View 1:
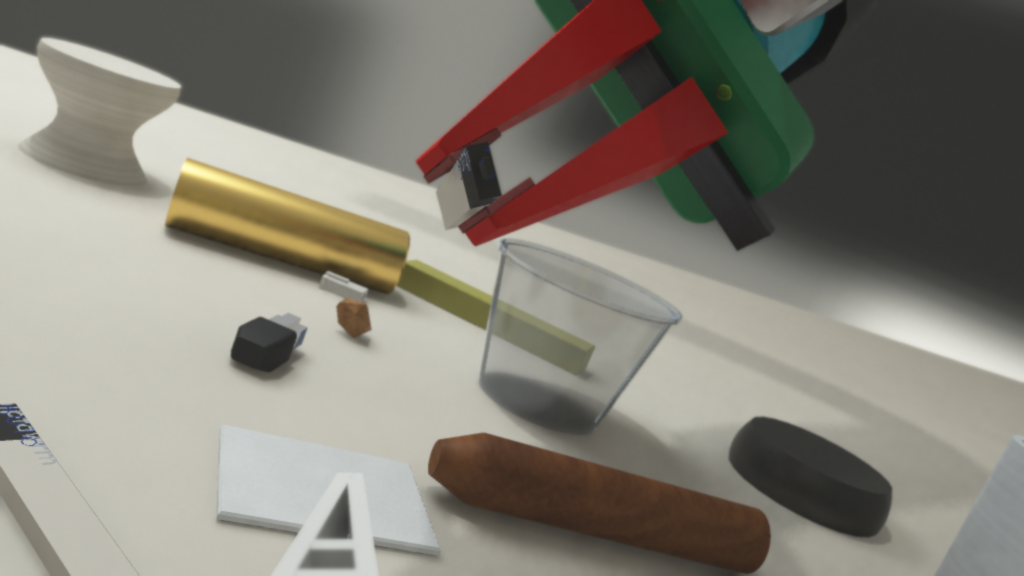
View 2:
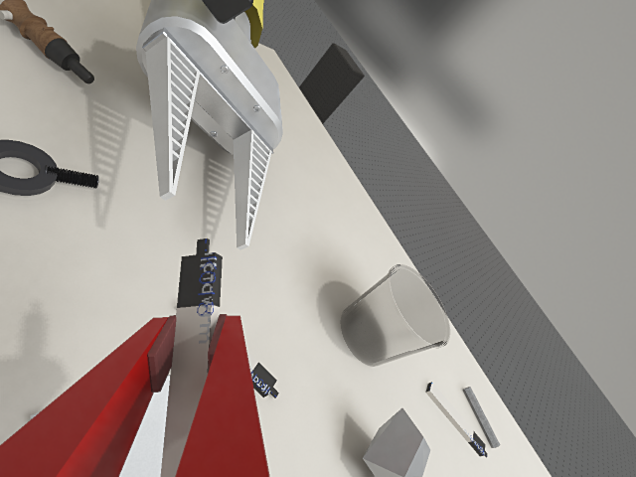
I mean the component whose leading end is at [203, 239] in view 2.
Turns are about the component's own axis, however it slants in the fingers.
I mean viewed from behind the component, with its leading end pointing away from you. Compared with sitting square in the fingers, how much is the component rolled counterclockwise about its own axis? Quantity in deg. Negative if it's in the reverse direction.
21
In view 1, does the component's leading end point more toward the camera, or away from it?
toward
